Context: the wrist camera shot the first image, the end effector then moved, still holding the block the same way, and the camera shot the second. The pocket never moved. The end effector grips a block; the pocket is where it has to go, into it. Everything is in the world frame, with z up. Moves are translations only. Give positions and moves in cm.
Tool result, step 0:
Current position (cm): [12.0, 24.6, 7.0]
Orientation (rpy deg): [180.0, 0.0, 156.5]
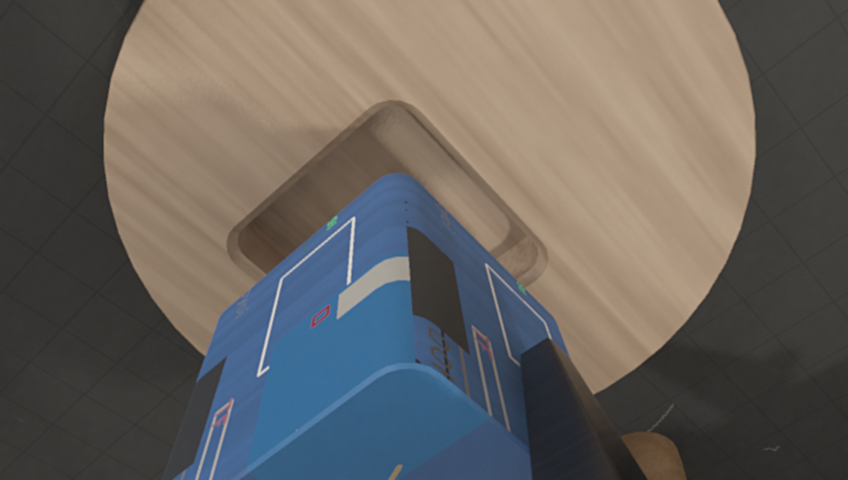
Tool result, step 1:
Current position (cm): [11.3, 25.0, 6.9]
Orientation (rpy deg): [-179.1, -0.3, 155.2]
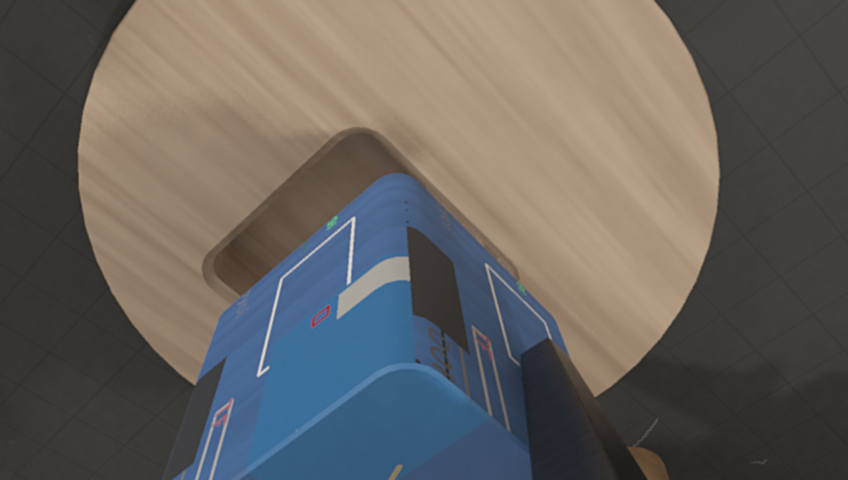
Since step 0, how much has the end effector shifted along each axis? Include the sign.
[-0.7, 0.4, -0.1]
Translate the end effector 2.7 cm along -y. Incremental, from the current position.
[0.0, -2.7, 0.0]
